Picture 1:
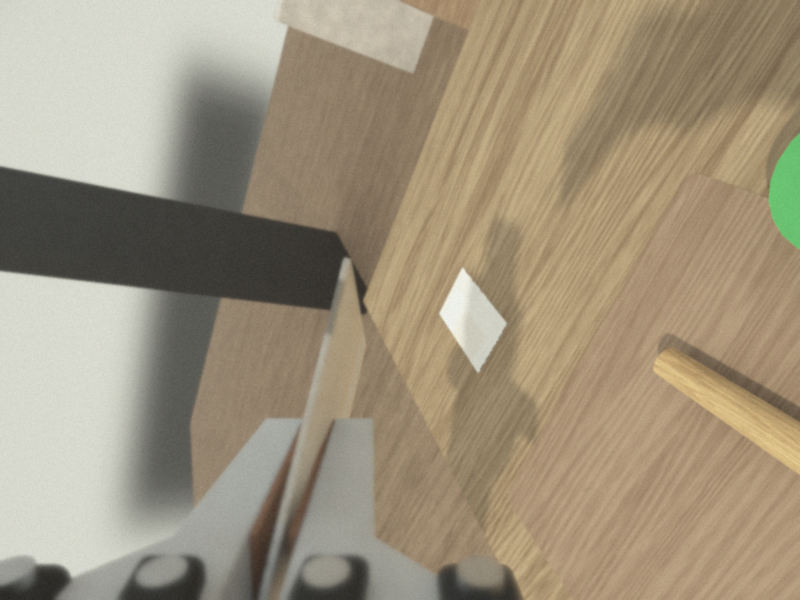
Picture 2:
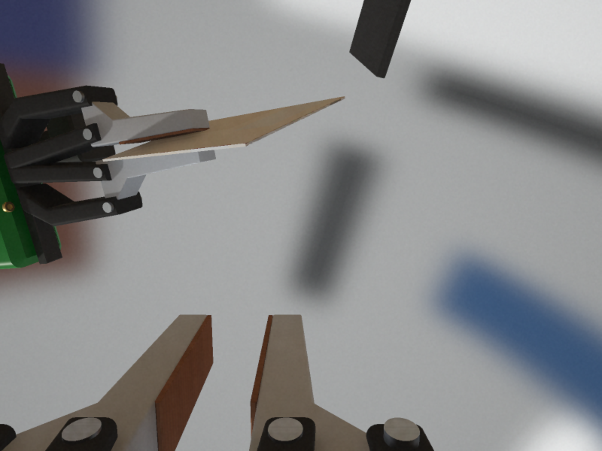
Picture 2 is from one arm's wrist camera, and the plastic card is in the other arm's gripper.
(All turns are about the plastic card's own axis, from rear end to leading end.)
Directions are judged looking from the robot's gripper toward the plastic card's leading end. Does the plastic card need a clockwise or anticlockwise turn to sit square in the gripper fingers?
anticlockwise

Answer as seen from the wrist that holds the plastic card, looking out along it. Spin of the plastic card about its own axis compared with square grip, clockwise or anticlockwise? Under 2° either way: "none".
clockwise

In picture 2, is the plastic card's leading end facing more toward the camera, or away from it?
toward

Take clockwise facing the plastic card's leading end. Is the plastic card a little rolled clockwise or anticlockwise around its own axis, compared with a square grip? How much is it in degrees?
anticlockwise, 12°
